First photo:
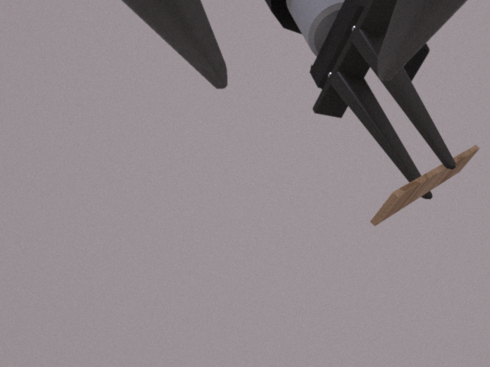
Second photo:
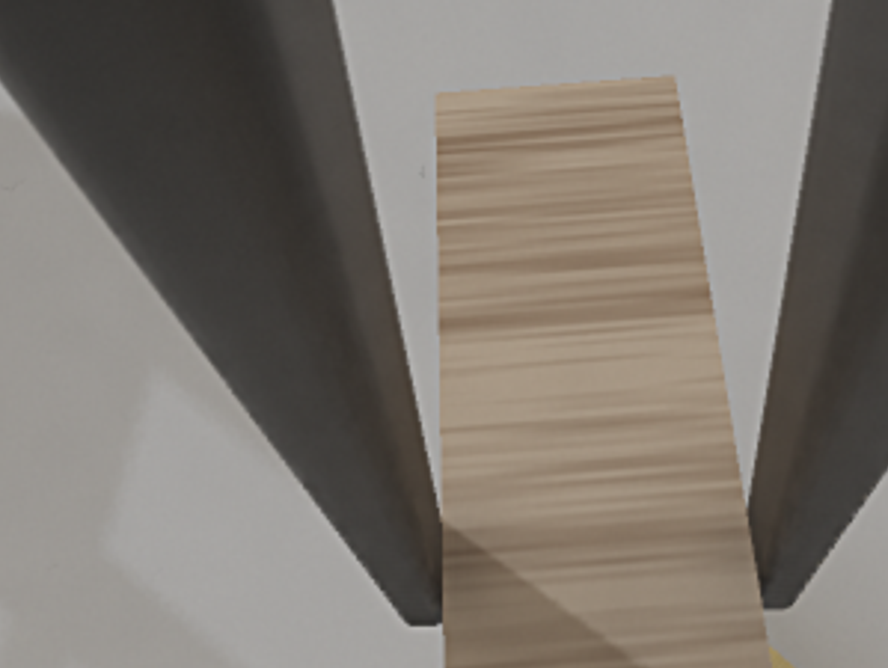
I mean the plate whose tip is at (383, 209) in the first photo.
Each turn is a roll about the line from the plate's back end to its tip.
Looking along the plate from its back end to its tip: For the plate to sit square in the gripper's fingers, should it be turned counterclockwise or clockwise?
Clockwise
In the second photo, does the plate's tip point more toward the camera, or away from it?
Away
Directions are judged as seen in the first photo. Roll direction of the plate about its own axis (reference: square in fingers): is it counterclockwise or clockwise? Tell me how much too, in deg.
2 degrees clockwise
